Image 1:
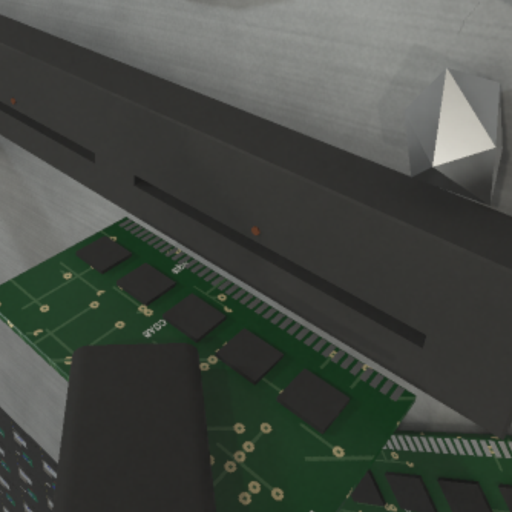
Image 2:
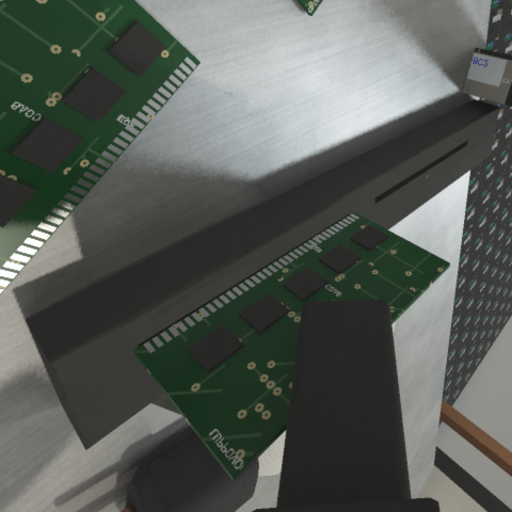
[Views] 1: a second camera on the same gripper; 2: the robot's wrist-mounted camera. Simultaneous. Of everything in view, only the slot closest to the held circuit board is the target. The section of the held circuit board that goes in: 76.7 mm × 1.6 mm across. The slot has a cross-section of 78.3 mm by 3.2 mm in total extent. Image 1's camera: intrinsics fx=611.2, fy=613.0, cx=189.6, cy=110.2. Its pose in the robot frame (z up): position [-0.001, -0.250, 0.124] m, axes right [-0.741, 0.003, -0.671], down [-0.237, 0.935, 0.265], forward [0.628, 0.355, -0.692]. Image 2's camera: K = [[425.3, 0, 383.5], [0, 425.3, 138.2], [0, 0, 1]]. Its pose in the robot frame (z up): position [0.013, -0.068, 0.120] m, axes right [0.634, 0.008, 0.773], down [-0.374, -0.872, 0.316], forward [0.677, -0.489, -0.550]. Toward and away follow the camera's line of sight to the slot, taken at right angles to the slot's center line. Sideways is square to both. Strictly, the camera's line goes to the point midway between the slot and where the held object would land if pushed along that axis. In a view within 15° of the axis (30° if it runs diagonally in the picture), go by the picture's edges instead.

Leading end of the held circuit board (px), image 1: [246, 293]
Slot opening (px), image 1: [254, 247]
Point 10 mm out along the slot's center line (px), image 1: [225, 267]
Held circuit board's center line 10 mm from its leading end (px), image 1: [216, 316]
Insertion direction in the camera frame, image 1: [0.67, -0.27, 0.69]
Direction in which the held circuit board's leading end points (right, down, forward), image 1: [0.67, -0.28, 0.68]
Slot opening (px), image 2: [265, 269]
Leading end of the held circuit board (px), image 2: [267, 267]
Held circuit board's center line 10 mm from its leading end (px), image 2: [288, 284]
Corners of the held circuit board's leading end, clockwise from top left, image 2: [140, 344], [350, 213], [350, 217], [141, 349]
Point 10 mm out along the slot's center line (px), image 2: [285, 285]
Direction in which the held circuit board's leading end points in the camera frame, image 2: [-0.78, -0.30, 0.56]
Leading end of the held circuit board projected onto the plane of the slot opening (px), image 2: [254, 258]
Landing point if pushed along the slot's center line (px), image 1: [263, 279]
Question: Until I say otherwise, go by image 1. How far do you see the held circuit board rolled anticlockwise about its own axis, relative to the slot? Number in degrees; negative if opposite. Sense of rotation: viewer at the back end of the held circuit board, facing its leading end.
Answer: 0
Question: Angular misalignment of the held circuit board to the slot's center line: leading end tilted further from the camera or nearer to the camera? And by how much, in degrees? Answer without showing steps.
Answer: Nearer, 1 degree
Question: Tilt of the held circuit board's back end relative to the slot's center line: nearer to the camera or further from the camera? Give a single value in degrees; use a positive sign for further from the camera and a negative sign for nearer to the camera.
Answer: 1
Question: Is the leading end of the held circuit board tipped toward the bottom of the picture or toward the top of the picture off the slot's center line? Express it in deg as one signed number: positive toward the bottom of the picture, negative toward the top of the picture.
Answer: -1
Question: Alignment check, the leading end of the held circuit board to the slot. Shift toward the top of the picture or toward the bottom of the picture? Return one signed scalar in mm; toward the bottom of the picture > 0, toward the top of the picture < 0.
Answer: -7
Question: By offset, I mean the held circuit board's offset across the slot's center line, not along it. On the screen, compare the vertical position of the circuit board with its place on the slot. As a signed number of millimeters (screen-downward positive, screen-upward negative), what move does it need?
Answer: -7 mm
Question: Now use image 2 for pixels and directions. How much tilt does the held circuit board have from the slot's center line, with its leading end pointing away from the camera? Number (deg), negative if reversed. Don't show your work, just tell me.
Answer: 1
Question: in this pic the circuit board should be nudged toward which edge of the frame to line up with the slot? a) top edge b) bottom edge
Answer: b
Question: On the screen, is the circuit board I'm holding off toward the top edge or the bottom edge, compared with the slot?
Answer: top
